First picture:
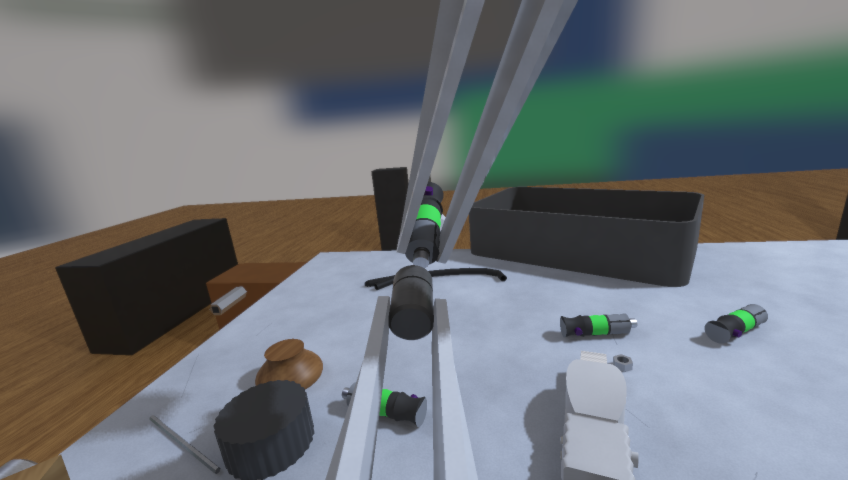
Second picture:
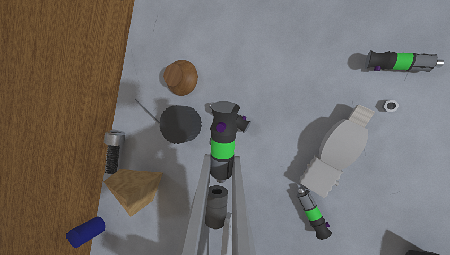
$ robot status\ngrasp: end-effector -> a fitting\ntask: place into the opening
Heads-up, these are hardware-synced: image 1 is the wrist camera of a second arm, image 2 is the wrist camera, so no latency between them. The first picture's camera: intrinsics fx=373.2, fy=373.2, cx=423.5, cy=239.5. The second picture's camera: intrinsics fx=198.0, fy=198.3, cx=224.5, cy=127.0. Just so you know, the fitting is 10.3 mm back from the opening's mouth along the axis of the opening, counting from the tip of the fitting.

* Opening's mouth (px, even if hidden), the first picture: (413, 282)
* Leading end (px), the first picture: (420, 263)
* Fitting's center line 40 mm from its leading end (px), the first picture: (427, 205)
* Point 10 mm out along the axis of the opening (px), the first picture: (413, 268)
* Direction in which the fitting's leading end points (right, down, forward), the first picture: [-0.07, 0.63, -0.77]
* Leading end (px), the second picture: (220, 179)
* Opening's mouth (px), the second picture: (217, 191)
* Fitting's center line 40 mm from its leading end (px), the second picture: (224, 122)
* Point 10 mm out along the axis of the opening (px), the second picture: (217, 177)
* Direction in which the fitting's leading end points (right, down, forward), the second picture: [-0.05, 0.88, 0.48]
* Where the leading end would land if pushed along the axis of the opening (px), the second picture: (220, 193)
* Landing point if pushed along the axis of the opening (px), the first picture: (420, 277)

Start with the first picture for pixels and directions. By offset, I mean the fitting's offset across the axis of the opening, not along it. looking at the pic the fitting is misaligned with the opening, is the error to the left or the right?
to the right

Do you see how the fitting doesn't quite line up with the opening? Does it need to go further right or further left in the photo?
It needs to go further left.

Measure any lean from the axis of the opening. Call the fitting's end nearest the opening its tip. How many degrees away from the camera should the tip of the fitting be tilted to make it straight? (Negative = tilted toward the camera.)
-13°

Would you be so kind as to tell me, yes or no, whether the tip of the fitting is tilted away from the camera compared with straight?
Yes

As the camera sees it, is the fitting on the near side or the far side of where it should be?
the near side

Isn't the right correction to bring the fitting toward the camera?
No

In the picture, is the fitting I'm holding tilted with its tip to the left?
Yes
